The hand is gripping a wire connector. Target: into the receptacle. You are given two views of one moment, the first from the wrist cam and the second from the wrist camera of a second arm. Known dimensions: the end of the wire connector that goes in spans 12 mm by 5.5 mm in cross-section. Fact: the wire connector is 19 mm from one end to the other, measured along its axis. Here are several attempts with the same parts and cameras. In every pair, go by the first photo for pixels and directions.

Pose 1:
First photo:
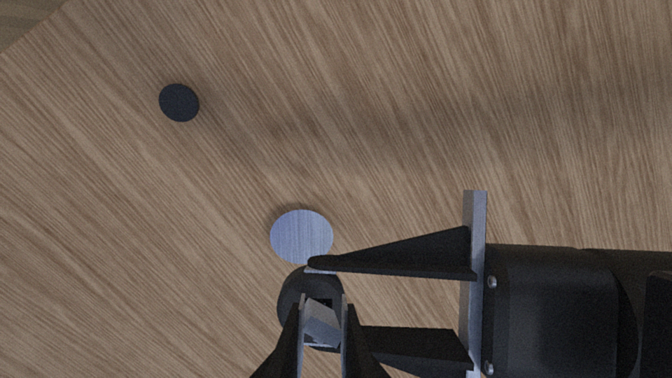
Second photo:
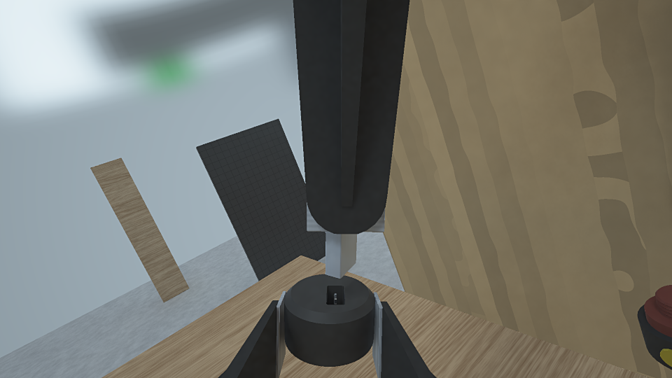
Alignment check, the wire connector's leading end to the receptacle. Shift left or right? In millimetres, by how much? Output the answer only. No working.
0 mm
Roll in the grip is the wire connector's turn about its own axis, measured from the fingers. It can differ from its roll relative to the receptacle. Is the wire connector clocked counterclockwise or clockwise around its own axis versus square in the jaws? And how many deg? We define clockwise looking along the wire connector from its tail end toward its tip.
Clockwise, 28 degrees
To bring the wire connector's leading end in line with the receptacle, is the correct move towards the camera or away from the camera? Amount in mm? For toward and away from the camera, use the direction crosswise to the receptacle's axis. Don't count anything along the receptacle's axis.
Away, 2 mm
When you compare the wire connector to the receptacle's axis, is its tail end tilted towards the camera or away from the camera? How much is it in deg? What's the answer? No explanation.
0 degrees
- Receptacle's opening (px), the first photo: (317,305)
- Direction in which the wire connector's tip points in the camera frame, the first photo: [-0.15, -0.02, 0.99]

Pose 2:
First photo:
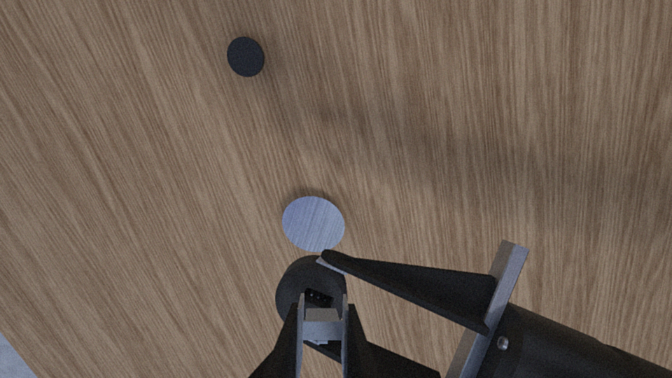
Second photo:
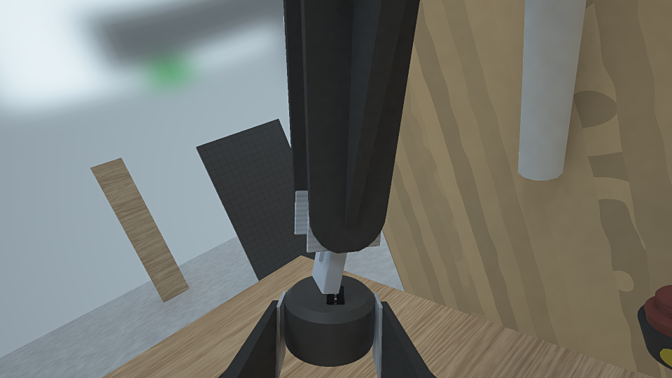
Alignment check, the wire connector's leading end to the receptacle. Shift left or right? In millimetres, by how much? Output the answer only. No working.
Left, 2 mm
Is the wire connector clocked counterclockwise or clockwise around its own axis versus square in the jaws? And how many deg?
0 degrees
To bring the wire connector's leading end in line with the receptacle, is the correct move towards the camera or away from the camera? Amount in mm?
Towards, 4 mm
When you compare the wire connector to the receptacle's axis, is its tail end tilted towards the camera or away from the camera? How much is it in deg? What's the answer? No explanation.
Towards, 9 degrees
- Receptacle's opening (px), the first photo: (318,298)
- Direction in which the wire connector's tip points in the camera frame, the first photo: [-0.07, 0.12, 0.99]

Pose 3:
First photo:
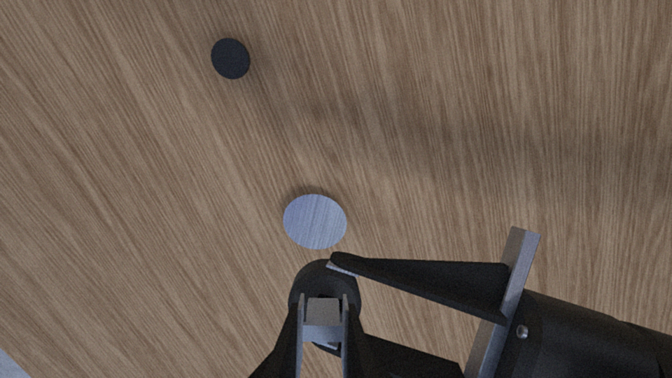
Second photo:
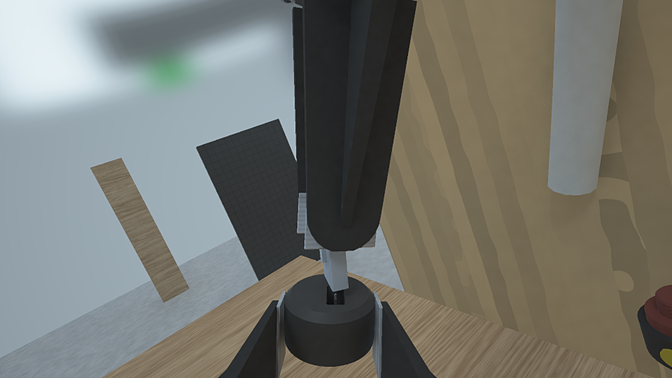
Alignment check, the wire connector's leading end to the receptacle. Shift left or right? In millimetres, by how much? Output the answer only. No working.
Right, 3 mm
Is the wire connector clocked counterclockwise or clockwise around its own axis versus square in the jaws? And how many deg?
0 degrees
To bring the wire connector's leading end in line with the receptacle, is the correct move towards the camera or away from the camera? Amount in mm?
Away, 1 mm
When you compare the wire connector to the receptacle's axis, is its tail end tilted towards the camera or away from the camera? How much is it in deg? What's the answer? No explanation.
Away, 6 degrees
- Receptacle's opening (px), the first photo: (331,303)
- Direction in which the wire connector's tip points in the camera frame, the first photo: [-0.03, -0.17, 0.98]
